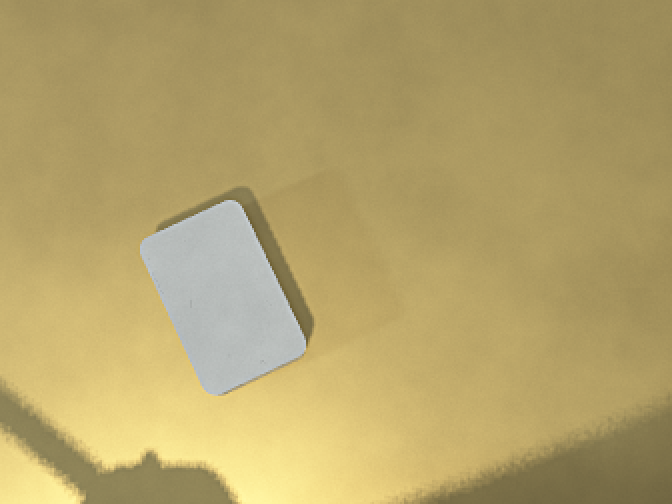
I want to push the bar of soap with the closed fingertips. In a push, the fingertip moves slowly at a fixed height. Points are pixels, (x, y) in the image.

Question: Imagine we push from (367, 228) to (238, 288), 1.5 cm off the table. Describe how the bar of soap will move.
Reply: It slides along with almost no turn.
